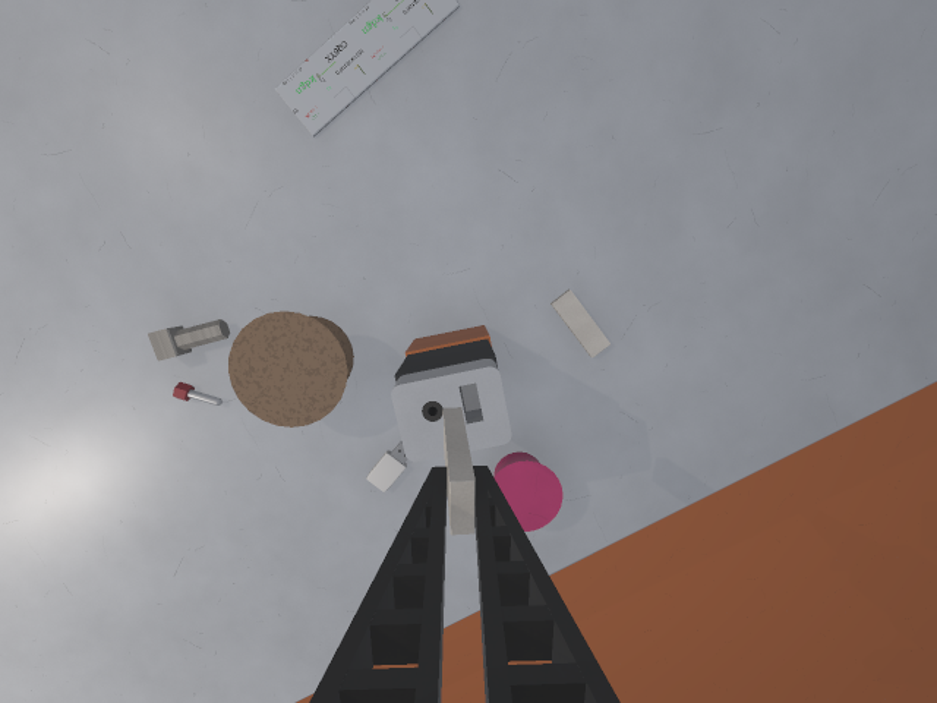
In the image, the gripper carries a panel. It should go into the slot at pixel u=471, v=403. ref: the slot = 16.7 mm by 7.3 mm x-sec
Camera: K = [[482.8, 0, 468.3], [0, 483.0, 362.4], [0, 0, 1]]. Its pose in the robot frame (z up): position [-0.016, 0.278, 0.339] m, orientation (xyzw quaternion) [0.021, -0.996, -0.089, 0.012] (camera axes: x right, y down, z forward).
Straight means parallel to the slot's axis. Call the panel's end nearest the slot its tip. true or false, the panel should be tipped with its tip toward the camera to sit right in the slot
false
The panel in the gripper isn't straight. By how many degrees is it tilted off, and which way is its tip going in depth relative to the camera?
7°, tip toward the camera
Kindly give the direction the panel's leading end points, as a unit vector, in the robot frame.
[0.07, -0.12, -0.99]
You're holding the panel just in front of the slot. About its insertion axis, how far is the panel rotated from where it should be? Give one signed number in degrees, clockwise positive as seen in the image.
+11°
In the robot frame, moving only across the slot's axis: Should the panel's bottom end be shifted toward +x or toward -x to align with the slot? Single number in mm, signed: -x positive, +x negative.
7.4
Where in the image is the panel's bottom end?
(452, 428)
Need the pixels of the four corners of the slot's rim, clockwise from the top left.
(458, 386), (476, 382), (483, 420), (466, 424)
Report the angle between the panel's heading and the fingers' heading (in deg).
4
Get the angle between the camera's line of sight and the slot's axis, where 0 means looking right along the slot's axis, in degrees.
15
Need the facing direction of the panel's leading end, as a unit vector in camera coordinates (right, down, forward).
[-0.09, -0.30, 0.95]
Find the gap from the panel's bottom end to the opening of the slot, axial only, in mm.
33.8
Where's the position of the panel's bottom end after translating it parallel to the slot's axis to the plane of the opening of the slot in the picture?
(453, 403)
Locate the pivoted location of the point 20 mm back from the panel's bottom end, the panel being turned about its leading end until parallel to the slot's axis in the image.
(451, 448)
